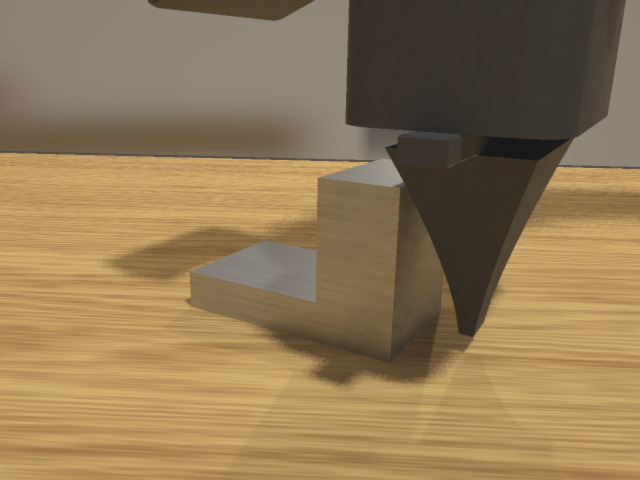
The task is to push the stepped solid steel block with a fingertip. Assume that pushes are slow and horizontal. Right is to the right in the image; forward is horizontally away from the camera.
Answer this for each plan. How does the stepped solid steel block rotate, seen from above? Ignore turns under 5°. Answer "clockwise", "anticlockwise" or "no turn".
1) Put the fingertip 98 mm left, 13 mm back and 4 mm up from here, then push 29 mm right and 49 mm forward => clockwise
